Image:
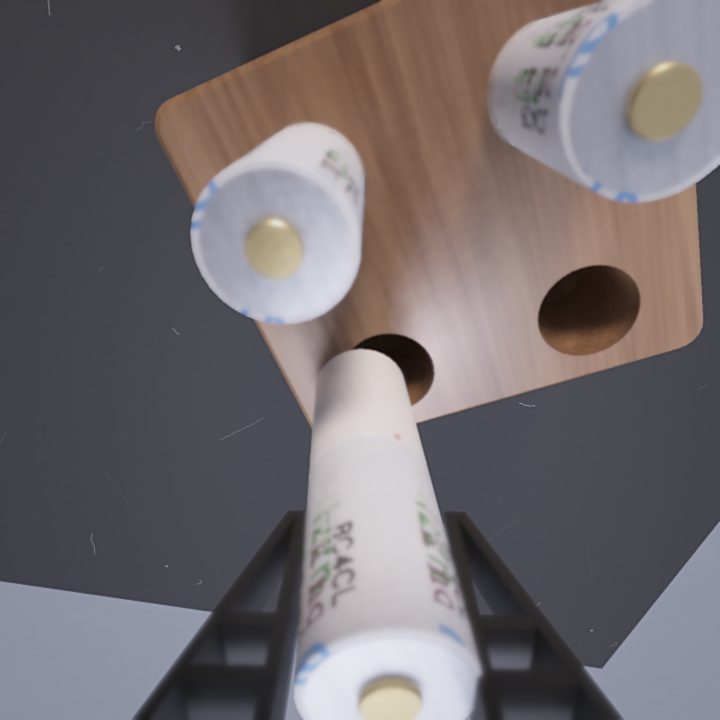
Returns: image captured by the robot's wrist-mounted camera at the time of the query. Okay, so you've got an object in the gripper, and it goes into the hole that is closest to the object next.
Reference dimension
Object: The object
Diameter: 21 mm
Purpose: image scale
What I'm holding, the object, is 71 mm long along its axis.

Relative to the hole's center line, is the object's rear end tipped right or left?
Right
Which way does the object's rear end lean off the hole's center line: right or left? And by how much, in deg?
4° right
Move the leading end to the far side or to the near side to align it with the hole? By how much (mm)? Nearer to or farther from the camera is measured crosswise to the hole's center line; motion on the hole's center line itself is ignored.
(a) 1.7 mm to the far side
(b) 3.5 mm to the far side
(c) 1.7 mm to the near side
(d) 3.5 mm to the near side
d
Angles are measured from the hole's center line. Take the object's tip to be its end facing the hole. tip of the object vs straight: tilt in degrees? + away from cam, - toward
+4°
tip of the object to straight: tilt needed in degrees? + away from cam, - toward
-4°
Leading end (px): (360, 389)
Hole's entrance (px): (388, 374)
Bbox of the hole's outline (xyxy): [342, 333, 434, 411]
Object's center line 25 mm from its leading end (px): (366, 453)
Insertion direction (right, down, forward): [0.02, -0.50, 0.87]
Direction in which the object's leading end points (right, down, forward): [-0.05, -0.43, 0.90]
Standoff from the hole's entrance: 1.1 mm
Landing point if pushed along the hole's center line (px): (360, 387)
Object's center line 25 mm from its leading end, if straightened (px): (357, 461)
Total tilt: 6°
